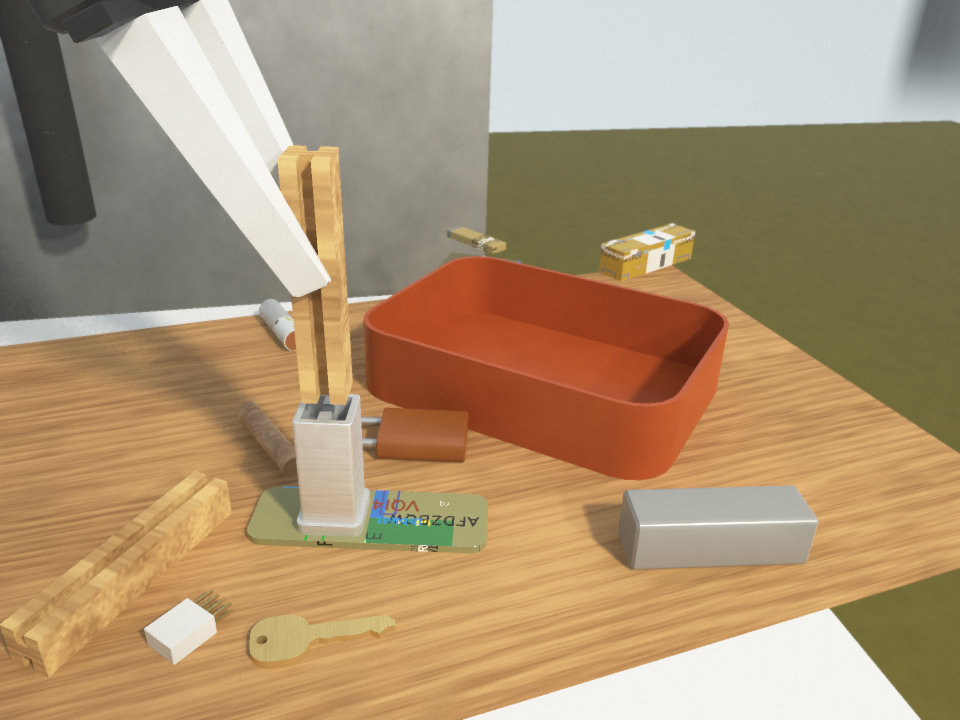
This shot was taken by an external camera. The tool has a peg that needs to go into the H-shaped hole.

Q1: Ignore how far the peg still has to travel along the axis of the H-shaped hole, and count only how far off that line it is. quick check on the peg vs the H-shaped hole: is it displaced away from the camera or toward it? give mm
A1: away from the camera, 3.5 mm
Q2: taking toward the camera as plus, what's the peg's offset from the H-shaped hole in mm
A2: -3.5 mm
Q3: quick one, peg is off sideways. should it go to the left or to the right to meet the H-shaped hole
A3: to the left
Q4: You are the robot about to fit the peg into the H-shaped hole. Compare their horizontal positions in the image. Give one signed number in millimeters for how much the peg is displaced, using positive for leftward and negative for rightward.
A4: -0.7 mm
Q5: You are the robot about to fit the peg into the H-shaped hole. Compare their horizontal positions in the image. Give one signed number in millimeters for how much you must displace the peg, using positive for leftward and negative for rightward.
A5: +0.7 mm
